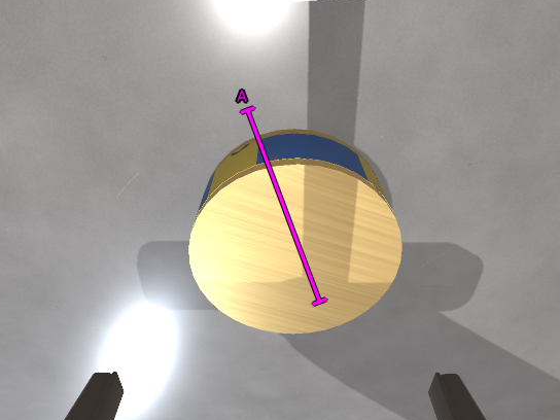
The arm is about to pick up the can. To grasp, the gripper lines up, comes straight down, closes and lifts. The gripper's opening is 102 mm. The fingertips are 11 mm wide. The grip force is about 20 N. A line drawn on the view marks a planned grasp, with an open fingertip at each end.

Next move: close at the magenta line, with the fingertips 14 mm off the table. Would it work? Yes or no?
Yes
